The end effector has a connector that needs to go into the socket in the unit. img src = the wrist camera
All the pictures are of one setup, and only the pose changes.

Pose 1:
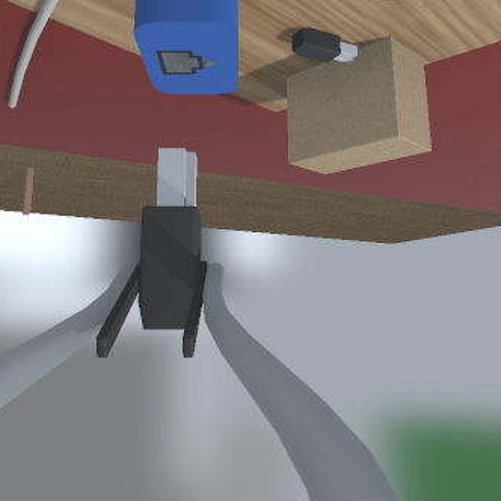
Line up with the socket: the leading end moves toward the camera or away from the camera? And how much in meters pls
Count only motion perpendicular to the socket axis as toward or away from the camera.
0.000 m

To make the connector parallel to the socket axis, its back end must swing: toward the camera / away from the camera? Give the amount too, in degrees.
0°

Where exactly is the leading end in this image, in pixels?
(174, 154)

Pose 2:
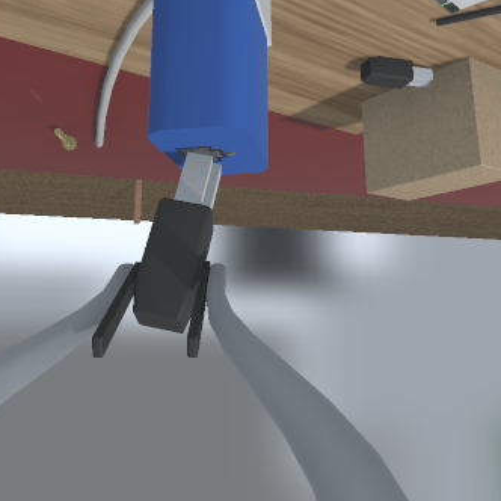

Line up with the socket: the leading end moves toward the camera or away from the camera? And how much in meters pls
Toward, 0.002 m

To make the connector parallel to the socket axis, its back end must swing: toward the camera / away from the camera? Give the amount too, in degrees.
Away, 14°

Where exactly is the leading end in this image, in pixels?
(201, 164)

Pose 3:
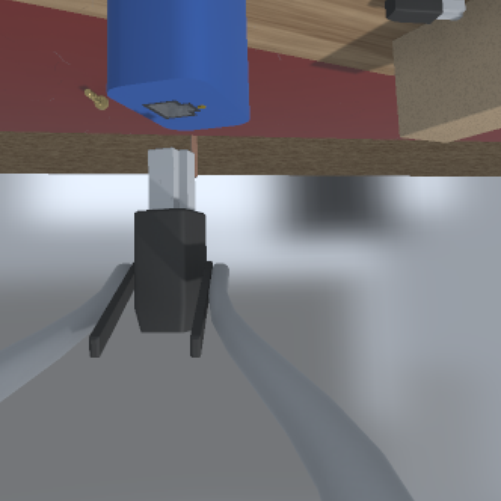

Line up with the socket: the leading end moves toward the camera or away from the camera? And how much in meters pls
0.000 m

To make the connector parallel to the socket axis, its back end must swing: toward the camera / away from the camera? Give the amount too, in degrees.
0°

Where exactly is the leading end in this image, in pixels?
(170, 152)

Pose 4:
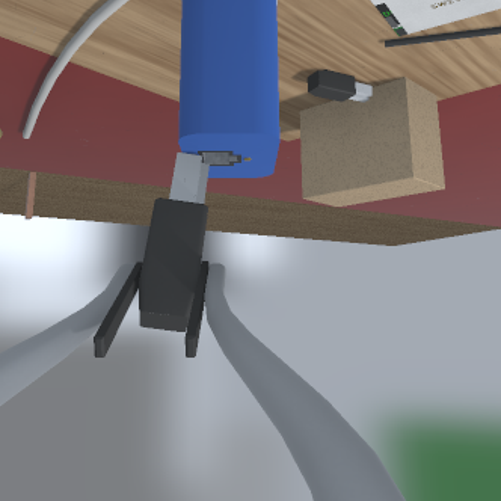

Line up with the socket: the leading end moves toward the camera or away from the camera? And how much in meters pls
Away, 0.001 m

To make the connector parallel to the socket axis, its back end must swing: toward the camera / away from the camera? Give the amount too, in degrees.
Away, 17°

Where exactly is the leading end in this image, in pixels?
(188, 165)

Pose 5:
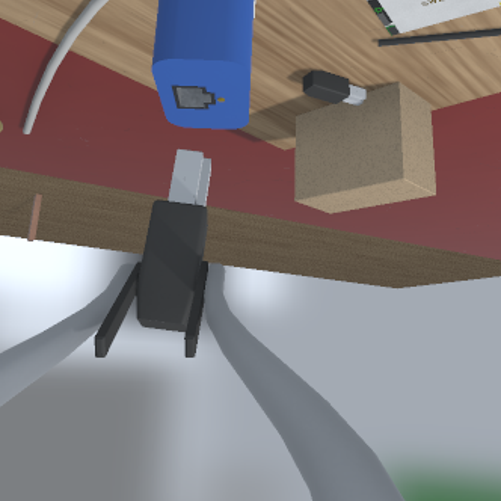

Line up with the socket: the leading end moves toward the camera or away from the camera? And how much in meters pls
Away, 0.003 m

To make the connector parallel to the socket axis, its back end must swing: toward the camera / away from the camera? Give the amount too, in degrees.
Away, 5°

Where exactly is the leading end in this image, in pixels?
(191, 159)

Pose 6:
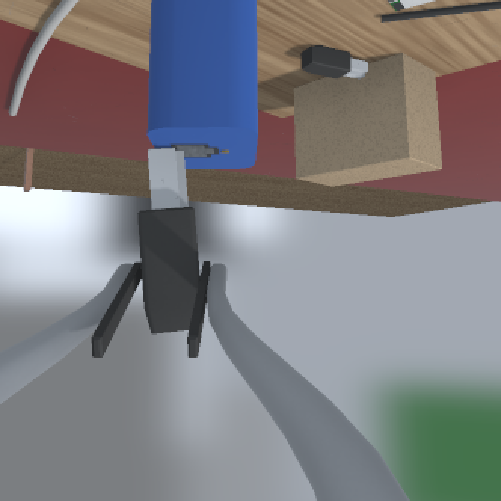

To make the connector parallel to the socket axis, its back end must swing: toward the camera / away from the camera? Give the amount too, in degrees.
Toward, 1°

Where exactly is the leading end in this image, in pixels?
(161, 153)

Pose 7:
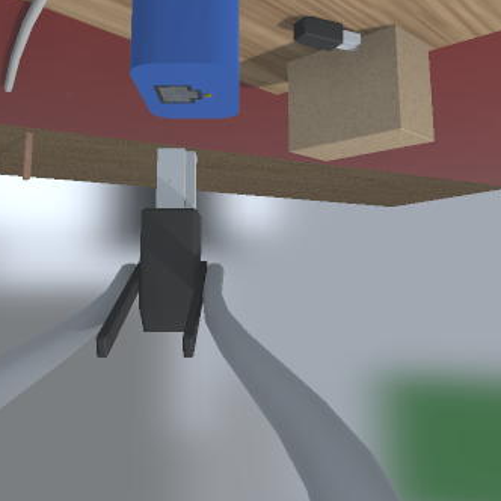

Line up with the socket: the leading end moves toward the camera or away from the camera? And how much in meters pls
0.000 m

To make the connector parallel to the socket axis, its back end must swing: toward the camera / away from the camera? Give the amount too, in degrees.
0°

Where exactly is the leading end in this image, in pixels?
(174, 153)

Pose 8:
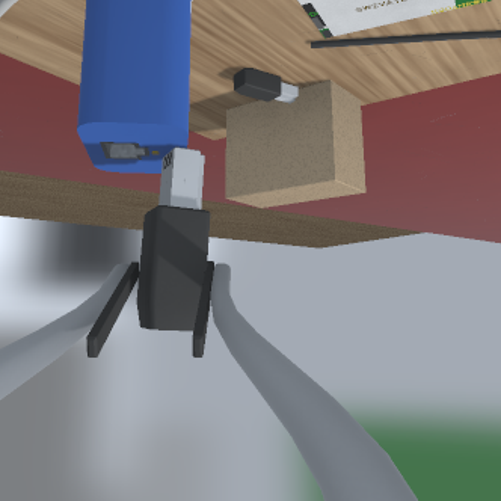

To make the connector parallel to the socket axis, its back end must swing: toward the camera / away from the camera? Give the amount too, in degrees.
Toward, 2°

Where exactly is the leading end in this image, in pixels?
(181, 153)
